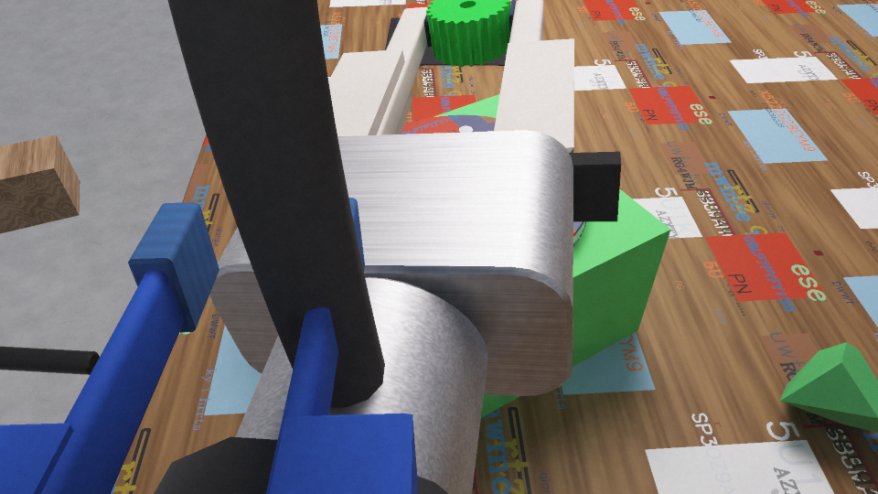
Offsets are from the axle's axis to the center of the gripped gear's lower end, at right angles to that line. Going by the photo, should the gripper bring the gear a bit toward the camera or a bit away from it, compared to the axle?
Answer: A bit toward the camera, 9.7 mm.
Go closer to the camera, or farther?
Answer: Closer.
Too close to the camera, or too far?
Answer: Too far.
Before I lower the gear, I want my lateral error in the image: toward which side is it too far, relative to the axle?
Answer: The right.
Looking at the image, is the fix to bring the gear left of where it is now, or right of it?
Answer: The fix is to bring it left.
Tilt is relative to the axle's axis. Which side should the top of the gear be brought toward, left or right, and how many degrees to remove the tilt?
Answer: Right, 7.4°
